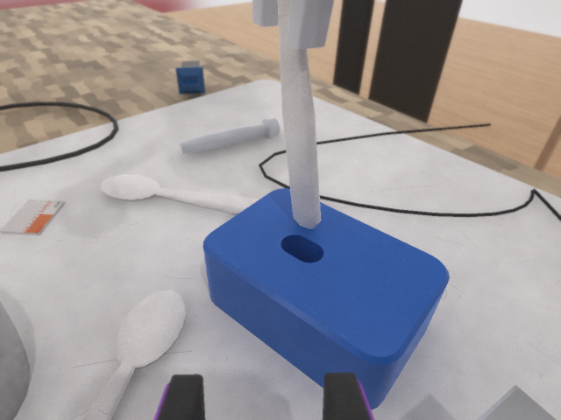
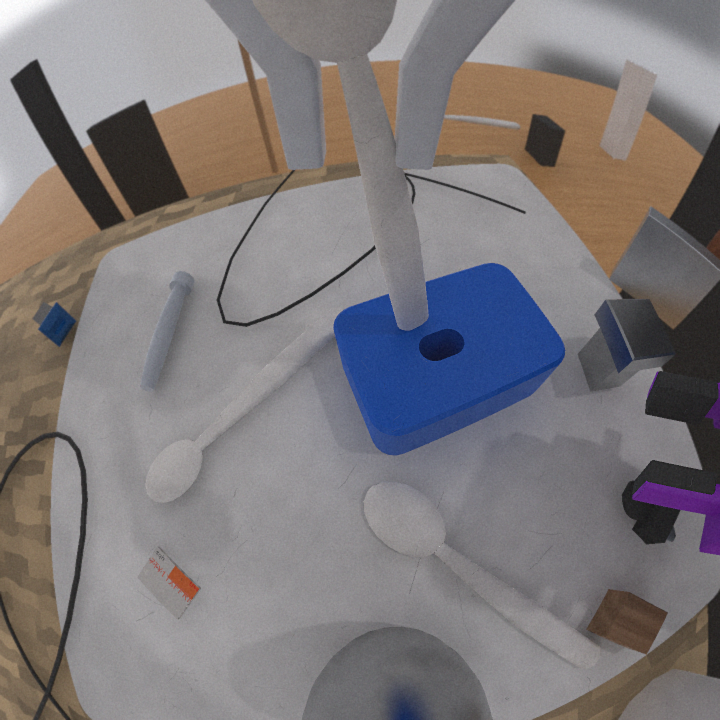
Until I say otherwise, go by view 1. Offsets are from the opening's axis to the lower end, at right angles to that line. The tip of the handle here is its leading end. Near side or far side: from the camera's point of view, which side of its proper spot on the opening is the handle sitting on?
Far side
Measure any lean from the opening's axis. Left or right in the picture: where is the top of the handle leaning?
Left
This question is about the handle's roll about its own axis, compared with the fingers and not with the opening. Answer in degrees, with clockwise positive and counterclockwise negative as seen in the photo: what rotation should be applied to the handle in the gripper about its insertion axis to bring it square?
+22.2°
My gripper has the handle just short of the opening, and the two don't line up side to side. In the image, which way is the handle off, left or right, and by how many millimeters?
Right, 1.4 mm
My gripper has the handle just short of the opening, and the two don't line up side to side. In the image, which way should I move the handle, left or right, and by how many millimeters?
Left, 1.4 mm
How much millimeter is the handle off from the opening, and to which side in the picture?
1.4 mm to the right
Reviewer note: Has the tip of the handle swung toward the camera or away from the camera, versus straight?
The tip has swung 5.1° toward the camera.
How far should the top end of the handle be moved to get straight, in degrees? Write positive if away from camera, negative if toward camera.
-5.1°
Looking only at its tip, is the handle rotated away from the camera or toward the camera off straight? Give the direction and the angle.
Toward the camera, 5.1°
